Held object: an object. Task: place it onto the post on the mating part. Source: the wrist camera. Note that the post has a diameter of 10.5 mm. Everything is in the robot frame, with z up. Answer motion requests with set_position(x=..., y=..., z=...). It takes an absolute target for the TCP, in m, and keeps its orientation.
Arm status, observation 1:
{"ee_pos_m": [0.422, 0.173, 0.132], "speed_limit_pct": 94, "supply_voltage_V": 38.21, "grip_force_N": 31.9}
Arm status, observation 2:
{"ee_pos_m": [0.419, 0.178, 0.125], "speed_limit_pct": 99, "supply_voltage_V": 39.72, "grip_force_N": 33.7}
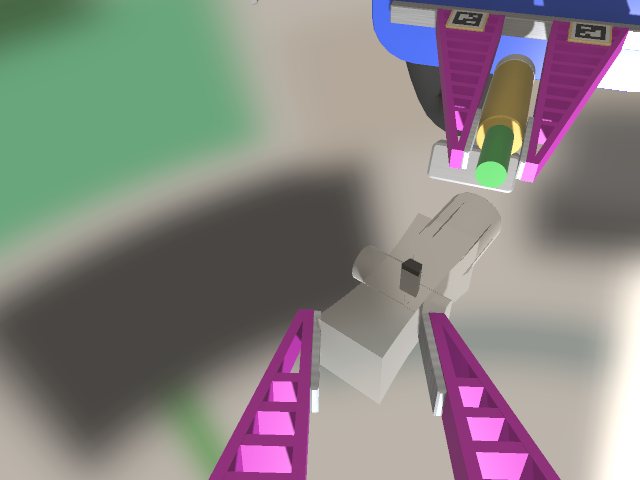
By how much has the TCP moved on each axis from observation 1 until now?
[-0.003, 0.005, -0.007]
